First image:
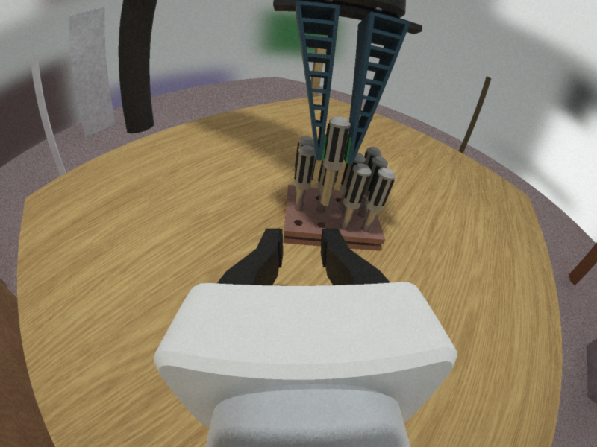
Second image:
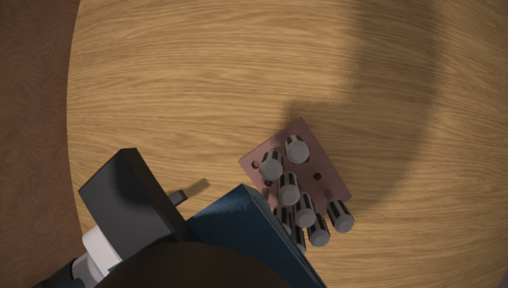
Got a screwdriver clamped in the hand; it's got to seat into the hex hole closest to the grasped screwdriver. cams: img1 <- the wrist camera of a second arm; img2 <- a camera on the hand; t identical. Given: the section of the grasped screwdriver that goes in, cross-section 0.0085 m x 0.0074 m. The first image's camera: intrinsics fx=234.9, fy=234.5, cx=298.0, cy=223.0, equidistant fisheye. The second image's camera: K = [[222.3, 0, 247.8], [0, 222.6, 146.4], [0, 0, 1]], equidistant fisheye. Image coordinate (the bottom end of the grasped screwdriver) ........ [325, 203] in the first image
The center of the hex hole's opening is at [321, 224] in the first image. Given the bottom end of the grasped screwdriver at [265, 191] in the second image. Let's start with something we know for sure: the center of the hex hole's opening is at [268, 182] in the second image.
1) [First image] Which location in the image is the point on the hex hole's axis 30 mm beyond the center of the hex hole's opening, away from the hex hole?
[327, 200]
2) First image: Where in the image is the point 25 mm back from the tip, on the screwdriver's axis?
[329, 180]
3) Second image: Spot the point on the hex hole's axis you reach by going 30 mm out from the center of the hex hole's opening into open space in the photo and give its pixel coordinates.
[266, 193]
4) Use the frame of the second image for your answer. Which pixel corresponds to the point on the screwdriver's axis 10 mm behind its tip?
[264, 195]
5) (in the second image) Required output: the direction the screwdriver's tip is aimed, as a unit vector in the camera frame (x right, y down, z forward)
[0.16, -0.13, 0.98]
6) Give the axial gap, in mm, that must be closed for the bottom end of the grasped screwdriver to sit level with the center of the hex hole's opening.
26.8 mm
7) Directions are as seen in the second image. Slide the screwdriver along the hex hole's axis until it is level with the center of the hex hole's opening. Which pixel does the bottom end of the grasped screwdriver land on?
[267, 182]
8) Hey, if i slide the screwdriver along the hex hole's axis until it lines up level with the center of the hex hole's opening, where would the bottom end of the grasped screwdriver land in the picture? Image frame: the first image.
[320, 225]
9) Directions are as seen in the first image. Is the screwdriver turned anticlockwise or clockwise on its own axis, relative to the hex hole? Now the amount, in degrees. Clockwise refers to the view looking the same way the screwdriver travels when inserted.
Hard to tell from this view: somewhere between 23° clockwise and 5° anticlockwise. A closer look or another angle would help.
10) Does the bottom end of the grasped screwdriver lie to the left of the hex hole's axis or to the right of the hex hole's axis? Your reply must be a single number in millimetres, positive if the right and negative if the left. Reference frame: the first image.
-1.2
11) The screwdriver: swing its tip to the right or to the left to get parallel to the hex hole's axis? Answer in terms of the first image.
Left
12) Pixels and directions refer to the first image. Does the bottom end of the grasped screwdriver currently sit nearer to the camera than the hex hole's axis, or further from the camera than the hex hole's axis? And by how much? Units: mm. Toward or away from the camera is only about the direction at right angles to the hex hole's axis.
1.3 mm nearer
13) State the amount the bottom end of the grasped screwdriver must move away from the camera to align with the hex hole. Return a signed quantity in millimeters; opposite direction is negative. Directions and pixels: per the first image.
1.3
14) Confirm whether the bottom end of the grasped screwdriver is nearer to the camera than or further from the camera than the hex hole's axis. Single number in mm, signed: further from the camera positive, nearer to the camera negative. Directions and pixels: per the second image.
-0.4
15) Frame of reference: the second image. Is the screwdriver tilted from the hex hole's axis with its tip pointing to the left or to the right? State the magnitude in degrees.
2° right
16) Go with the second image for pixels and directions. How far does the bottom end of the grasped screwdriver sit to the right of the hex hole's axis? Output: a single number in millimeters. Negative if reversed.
-1.7
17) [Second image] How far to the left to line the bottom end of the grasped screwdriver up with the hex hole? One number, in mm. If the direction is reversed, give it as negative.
-1.7
